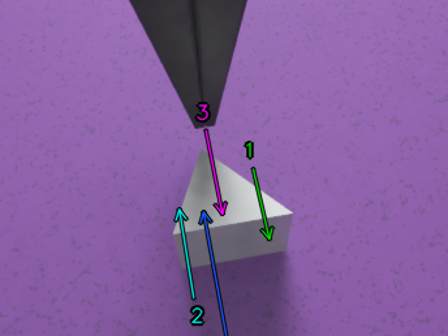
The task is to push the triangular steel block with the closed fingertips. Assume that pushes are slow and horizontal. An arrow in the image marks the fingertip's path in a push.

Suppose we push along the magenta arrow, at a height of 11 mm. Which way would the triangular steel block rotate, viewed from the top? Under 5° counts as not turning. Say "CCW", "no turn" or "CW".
CCW
